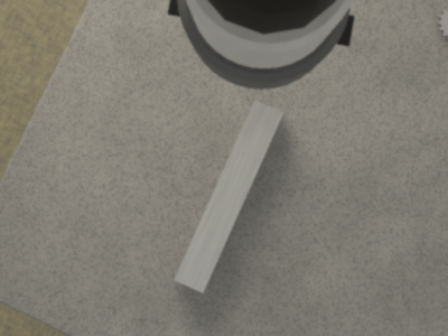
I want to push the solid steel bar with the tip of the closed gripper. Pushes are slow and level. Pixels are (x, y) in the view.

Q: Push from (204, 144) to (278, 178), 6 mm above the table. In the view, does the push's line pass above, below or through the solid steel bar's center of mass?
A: Above it

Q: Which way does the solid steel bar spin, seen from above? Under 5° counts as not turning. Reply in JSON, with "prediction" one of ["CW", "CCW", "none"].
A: {"prediction": "CW"}
